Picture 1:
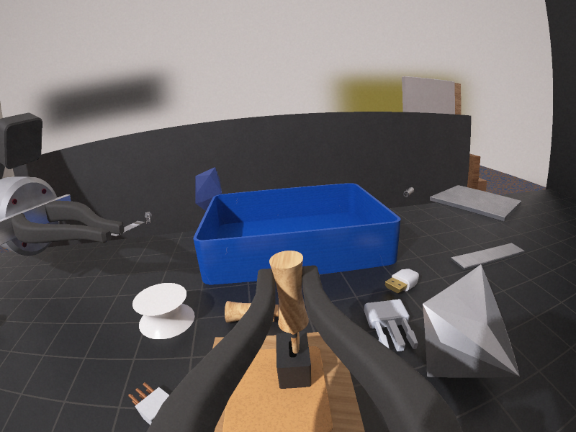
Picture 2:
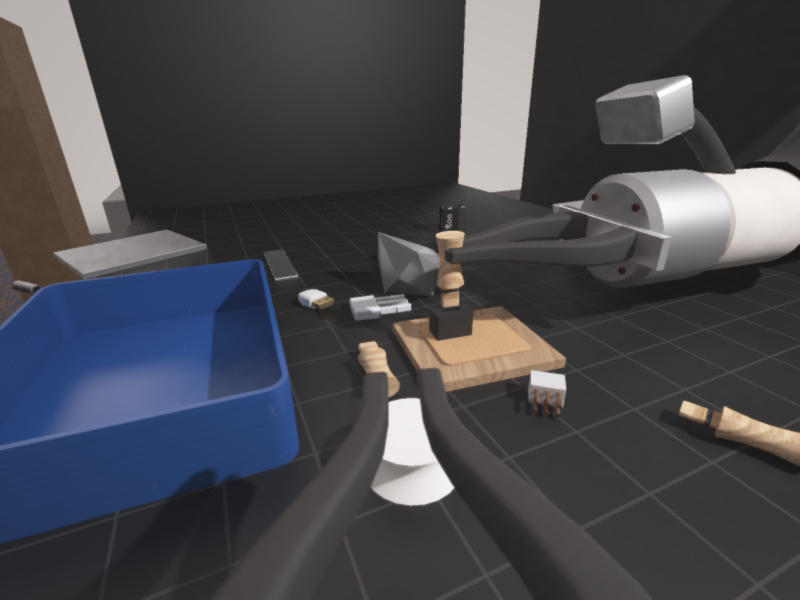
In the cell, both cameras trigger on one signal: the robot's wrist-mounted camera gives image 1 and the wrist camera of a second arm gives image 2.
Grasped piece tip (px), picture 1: x=296, y=345
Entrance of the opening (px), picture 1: x=292, y=348
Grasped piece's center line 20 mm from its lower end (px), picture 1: x=292, y=311
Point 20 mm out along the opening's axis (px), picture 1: x=290, y=316
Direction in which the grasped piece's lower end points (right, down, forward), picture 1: [0.10, 0.95, 0.30]
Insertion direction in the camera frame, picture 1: [0.07, 0.94, 0.35]
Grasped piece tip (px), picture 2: x=450, y=305
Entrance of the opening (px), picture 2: x=451, y=309
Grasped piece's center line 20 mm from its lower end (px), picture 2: x=450, y=275
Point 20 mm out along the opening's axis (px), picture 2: x=452, y=278
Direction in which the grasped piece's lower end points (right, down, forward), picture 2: [0.06, 0.89, 0.46]
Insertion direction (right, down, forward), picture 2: [0.02, 0.91, 0.41]
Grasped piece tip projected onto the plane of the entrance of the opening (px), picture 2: x=450, y=308
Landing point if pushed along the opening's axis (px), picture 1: x=296, y=348
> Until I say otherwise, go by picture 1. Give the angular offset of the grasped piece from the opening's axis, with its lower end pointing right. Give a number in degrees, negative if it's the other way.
+2
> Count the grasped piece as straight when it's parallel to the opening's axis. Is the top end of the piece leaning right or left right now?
Left
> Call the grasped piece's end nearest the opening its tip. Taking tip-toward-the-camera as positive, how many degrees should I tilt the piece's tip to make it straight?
-3 degrees
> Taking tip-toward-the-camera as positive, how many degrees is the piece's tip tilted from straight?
3 degrees
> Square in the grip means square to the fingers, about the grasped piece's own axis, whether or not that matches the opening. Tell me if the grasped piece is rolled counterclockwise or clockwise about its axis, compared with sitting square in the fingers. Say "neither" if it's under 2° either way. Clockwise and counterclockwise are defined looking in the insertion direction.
Clockwise
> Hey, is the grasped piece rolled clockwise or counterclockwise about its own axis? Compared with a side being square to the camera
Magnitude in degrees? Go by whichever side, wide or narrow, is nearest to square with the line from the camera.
Clockwise, 7°
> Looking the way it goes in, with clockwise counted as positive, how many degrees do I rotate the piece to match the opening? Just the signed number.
-6
